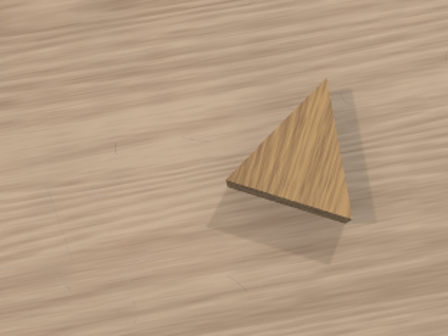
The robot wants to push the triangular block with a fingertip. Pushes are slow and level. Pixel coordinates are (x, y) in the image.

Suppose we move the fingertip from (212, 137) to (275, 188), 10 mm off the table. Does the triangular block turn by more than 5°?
Yes.
